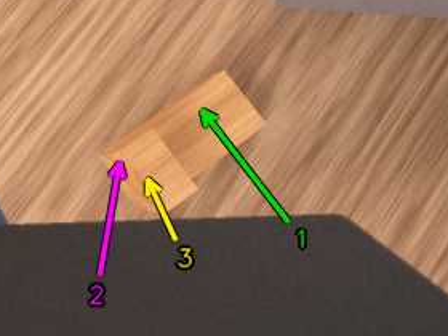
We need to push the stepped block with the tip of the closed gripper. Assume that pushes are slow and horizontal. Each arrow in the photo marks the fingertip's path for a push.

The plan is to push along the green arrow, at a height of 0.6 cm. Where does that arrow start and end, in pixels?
From (287, 220) to (203, 111)

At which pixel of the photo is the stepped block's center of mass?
(173, 147)

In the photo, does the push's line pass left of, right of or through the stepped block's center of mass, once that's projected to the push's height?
Right of it

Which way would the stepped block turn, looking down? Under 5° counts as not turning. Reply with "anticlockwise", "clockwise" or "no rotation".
anticlockwise
